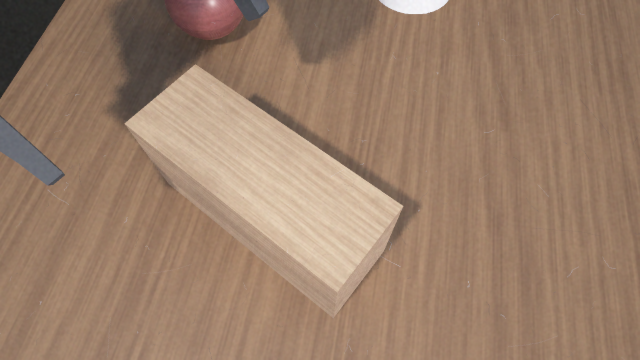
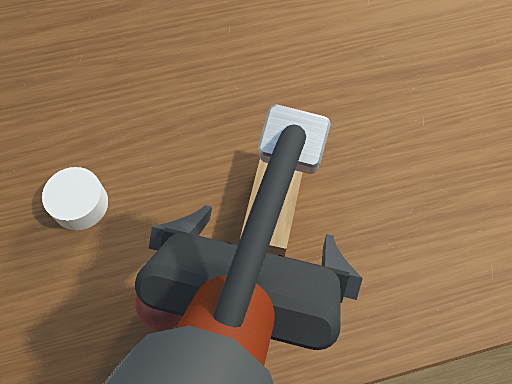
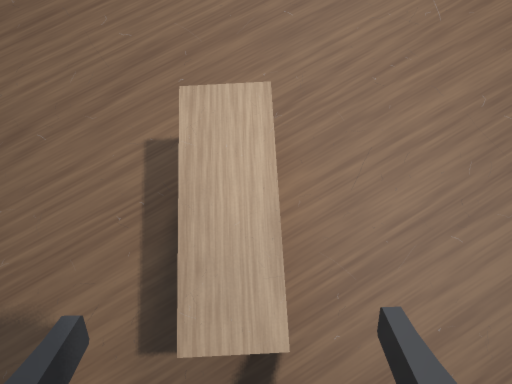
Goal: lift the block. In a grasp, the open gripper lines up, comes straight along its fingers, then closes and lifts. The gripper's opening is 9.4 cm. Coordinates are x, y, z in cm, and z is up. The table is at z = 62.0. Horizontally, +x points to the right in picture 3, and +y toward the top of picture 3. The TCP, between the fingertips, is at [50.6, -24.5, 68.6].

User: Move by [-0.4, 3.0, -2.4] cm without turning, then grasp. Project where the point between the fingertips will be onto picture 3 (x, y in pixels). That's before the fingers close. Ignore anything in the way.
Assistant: [228, 242]

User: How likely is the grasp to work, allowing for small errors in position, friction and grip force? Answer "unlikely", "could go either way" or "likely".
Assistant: likely

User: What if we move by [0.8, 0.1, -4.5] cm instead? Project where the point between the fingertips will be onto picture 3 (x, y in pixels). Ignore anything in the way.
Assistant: [258, 315]

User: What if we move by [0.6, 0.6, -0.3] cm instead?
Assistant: [250, 303]
